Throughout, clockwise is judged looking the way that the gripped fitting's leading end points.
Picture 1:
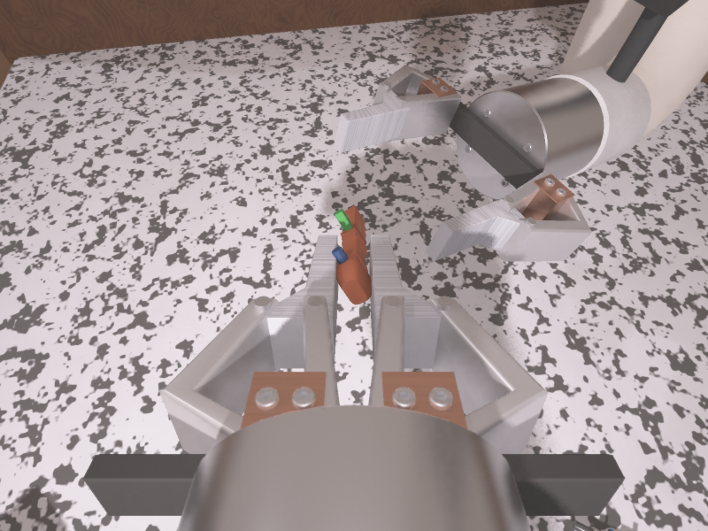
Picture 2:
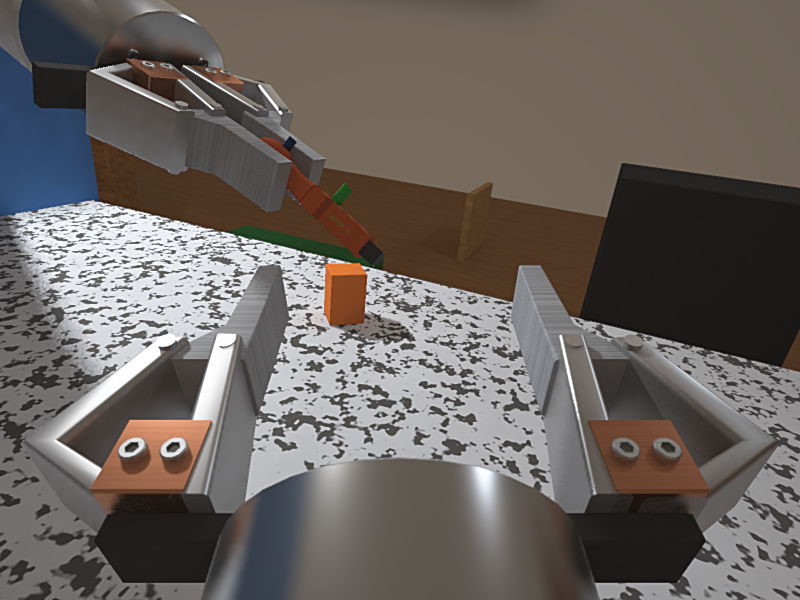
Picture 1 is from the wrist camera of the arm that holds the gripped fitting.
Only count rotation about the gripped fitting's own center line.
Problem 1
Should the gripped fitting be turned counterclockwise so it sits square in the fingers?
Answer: no

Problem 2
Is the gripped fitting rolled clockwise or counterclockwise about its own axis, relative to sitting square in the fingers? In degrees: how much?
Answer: 29.9° counterclockwise
